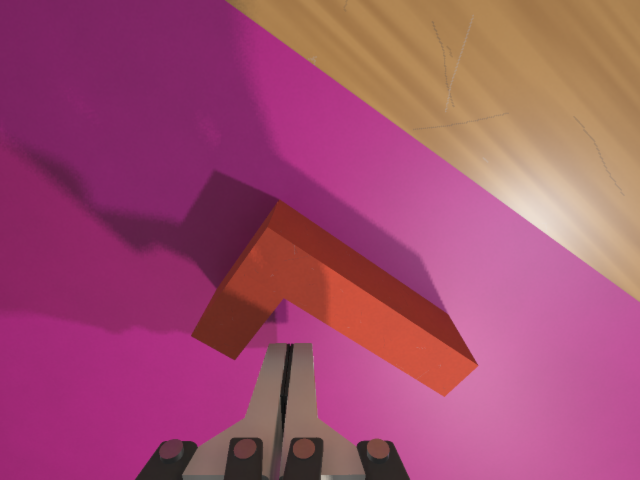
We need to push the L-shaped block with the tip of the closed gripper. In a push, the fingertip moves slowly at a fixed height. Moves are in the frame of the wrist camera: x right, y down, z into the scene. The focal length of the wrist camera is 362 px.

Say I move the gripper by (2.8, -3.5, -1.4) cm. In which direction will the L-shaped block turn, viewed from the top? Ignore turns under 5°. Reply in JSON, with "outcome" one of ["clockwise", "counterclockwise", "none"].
{"outcome": "counterclockwise"}

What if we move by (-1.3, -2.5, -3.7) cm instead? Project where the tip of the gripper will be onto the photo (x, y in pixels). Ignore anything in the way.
(218, 315)

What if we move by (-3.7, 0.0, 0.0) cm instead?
(174, 371)

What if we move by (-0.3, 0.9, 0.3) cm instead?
(282, 397)

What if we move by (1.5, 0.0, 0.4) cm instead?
(339, 367)
